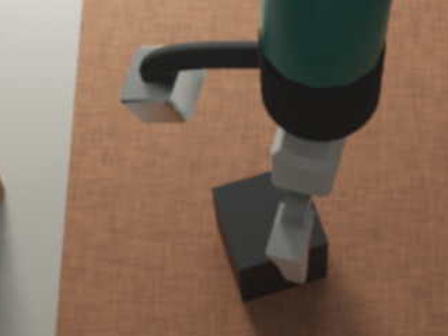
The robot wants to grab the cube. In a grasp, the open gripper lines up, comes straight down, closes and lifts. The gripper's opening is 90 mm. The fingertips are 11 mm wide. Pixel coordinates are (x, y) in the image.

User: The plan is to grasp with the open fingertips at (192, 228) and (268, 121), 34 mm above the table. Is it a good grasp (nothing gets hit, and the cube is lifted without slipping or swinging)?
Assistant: No
